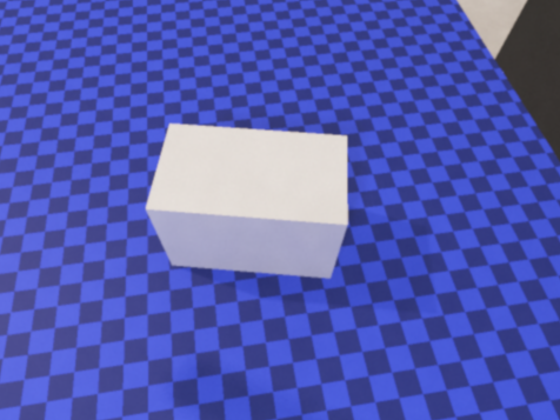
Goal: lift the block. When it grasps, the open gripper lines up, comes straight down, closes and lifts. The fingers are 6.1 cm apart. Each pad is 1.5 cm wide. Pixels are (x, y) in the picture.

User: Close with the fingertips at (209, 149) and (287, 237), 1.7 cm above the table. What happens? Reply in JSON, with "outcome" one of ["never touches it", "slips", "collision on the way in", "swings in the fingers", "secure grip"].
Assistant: {"outcome": "collision on the way in"}
